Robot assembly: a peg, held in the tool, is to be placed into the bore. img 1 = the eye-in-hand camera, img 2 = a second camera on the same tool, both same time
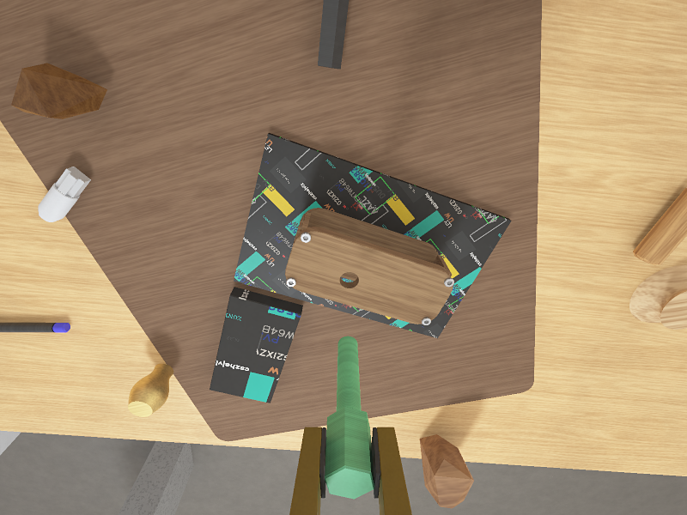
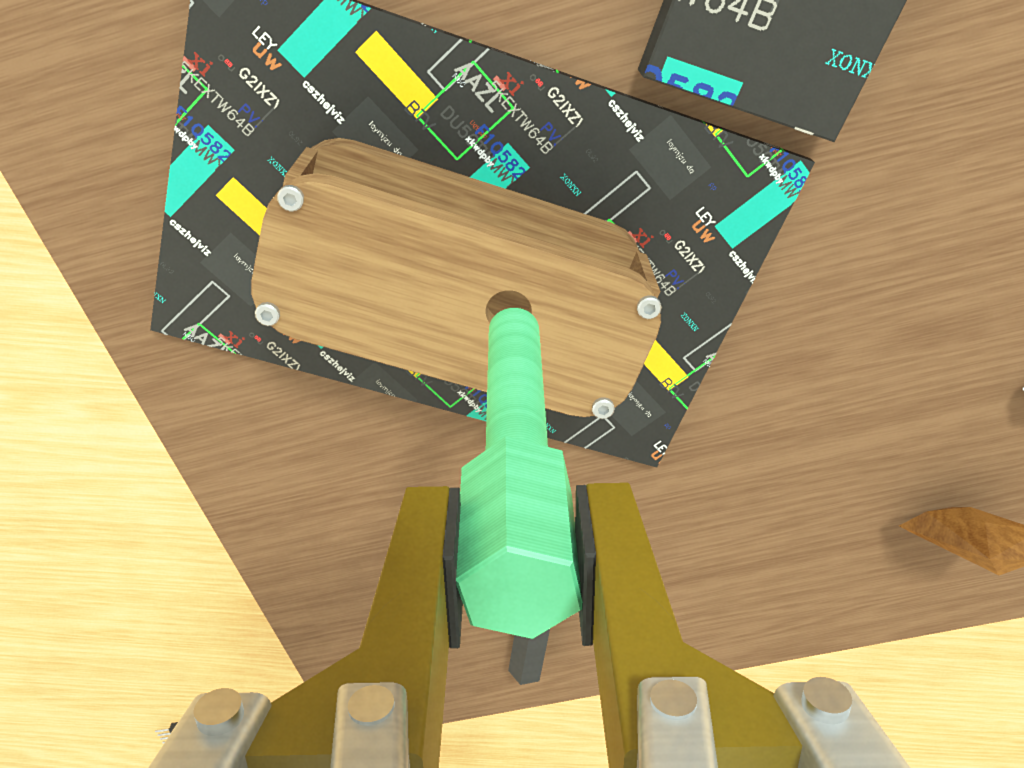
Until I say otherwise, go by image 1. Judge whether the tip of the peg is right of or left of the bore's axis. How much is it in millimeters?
left, 1.8 mm
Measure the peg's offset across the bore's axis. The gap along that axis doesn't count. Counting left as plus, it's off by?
1.8 mm
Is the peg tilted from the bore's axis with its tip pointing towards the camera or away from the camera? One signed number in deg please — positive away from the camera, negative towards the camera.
3
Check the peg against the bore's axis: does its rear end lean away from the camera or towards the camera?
towards
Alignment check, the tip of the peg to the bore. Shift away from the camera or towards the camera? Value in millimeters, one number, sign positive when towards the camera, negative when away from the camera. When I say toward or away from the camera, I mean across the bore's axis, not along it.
14.8
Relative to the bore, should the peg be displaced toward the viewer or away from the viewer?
Toward the viewer
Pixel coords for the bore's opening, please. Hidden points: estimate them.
(349, 280)
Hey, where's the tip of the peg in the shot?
(347, 342)
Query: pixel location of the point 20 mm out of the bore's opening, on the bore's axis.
(349, 299)
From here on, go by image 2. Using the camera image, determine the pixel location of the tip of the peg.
(513, 327)
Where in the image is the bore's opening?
(508, 311)
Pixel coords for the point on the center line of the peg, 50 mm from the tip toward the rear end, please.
(517, 489)
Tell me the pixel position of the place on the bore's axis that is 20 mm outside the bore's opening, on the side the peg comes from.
(508, 349)
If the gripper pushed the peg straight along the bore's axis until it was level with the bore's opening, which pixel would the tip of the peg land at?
(512, 256)
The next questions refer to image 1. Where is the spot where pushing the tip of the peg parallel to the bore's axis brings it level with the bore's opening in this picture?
(346, 300)
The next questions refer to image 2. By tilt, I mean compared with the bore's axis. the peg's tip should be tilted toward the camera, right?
no
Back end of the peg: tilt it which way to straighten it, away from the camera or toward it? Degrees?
Toward the camera, 3°
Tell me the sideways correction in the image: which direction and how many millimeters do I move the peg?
Left, 1.1 mm
